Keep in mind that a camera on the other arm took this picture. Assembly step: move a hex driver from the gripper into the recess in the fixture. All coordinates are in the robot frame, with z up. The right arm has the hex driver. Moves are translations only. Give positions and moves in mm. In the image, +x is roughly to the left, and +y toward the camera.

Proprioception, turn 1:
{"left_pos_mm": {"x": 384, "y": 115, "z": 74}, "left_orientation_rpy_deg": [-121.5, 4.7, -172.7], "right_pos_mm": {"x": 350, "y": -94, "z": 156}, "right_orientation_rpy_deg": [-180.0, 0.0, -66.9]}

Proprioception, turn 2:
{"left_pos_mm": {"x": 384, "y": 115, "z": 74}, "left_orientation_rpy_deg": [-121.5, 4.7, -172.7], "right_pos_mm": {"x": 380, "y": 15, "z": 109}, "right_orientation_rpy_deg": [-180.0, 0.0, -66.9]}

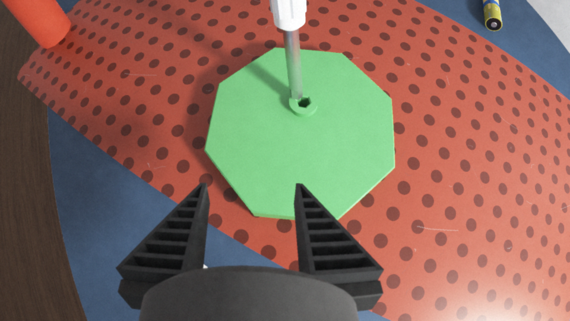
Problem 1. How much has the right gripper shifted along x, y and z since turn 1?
{"x": 30, "y": 109, "z": -47}
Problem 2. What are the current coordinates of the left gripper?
{"x": 384, "y": 115, "z": 74}
